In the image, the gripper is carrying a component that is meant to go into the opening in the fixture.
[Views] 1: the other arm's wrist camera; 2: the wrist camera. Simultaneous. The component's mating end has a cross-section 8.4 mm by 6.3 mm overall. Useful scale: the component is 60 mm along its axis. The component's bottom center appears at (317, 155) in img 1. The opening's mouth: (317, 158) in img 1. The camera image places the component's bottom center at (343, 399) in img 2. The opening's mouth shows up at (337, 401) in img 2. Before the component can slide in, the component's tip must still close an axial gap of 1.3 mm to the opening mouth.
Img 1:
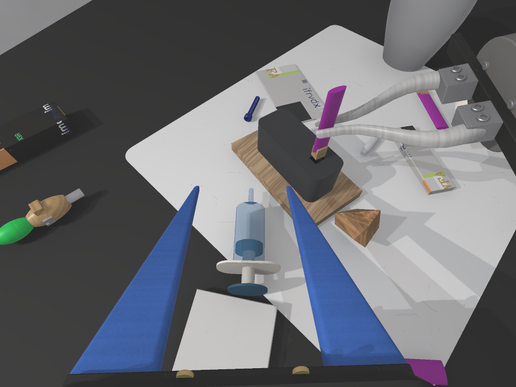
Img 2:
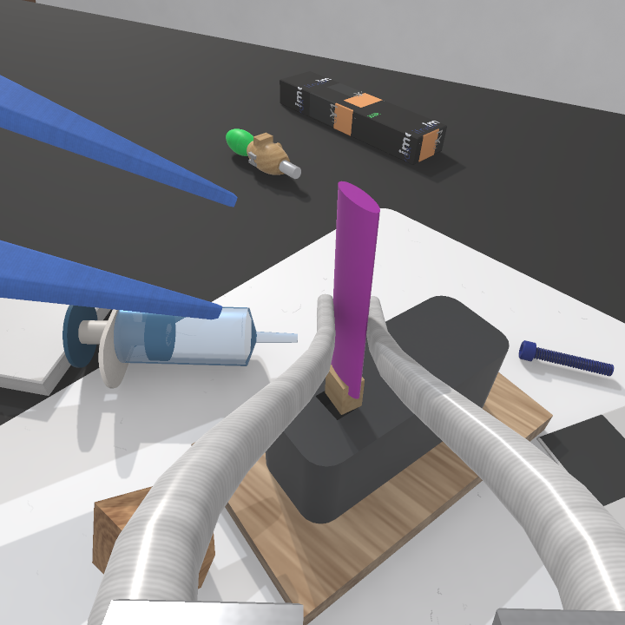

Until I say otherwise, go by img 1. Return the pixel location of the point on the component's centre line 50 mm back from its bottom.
(333, 103)

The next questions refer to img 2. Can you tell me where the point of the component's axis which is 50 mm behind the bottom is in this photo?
(354, 242)

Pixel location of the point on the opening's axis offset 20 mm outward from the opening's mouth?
(342, 350)

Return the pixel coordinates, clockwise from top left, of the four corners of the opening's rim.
(315, 396), (337, 383), (359, 406), (337, 420)

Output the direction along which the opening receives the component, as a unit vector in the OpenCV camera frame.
[-0.04, 0.72, 0.69]

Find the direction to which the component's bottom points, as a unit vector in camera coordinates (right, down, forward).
[-0.02, 0.73, 0.68]

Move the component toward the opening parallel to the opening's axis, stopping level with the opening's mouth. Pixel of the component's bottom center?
(342, 402)

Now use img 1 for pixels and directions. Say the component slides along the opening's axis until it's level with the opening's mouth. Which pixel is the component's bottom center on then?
(317, 156)

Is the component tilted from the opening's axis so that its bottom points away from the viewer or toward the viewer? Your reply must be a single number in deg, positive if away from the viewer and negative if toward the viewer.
2

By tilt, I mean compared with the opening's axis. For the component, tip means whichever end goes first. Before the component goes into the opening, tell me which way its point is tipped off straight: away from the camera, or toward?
Away

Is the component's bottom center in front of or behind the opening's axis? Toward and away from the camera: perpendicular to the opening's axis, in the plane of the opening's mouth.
Behind

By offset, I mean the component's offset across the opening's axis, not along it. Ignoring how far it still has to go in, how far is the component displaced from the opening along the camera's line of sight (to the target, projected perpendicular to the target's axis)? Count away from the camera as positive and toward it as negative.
+1.5 mm

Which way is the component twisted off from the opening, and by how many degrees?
Clockwise, 8°

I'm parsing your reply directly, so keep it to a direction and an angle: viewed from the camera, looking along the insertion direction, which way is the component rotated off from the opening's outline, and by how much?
clockwise 8°

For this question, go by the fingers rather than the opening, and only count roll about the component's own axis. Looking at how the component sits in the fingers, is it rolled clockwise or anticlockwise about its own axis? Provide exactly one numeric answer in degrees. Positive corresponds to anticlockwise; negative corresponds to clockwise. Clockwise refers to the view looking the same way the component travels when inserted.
30
